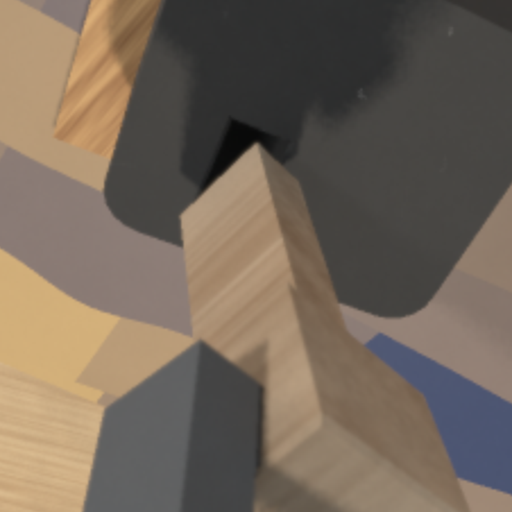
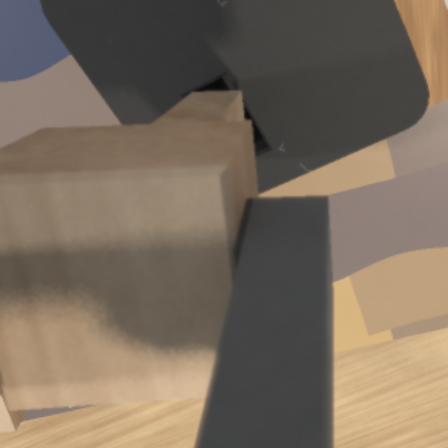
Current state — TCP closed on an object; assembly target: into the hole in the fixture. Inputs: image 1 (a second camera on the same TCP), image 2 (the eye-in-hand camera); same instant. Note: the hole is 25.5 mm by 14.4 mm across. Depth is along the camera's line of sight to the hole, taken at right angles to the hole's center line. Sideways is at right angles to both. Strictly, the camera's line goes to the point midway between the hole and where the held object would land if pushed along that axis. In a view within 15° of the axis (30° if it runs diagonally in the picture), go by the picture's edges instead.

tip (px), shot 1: (239, 198)

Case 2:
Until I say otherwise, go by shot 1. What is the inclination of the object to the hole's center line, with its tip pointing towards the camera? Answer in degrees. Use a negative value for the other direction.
-6

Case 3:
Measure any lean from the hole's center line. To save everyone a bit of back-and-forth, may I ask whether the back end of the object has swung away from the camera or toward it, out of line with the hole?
Toward

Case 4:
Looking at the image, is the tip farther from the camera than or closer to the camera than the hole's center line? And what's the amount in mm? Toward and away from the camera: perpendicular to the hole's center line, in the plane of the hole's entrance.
0 mm
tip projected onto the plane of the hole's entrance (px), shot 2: (227, 122)
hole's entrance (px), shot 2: (227, 122)
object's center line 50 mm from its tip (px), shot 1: (265, 321)
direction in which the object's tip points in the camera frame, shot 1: [-0.19, -0.62, 0.76]
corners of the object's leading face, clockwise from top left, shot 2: (192, 92), (241, 90), (249, 174), (203, 176)
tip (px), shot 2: (222, 134)
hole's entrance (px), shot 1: (241, 176)

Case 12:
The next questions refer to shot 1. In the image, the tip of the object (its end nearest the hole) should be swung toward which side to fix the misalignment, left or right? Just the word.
right

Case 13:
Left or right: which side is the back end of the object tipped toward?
Right
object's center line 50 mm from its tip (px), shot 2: (189, 181)
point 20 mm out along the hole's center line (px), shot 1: (236, 223)
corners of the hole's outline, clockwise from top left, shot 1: (232, 120), (289, 144), (249, 226), (195, 206)
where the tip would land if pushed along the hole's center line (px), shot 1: (241, 175)

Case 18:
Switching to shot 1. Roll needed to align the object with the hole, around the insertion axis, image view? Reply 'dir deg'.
ccw 24

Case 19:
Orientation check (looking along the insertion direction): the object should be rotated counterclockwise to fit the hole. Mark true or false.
True

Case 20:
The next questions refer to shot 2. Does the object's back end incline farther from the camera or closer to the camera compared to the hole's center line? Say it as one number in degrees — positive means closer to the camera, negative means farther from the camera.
10

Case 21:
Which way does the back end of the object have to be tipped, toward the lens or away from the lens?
Away from the lens
